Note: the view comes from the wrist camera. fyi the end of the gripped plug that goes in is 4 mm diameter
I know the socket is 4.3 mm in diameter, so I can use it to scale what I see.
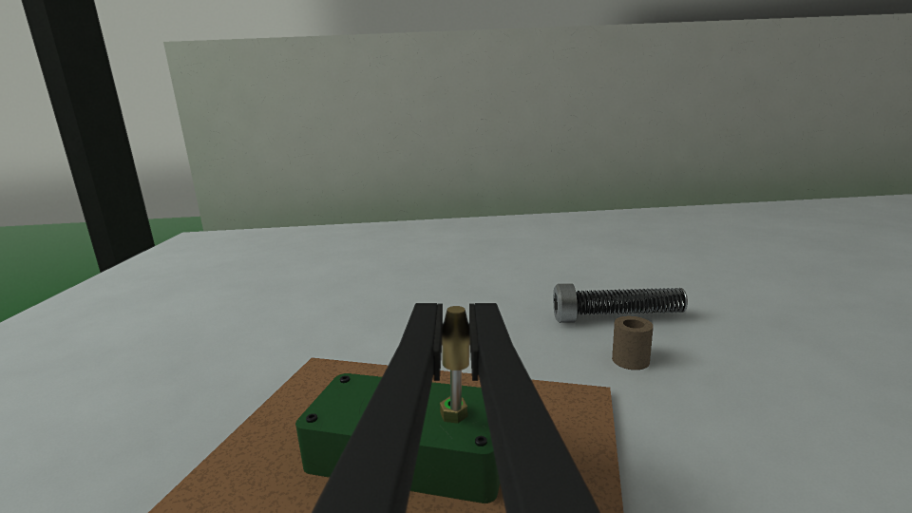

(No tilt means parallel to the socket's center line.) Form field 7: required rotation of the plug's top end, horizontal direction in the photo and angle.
Left, 3°

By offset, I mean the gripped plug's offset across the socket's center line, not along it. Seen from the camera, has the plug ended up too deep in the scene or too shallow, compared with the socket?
Too shallow

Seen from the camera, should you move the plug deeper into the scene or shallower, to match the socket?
Deeper

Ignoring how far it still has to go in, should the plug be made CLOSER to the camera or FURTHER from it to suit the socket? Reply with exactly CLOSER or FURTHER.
FURTHER

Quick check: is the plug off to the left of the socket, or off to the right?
It's off to the right.
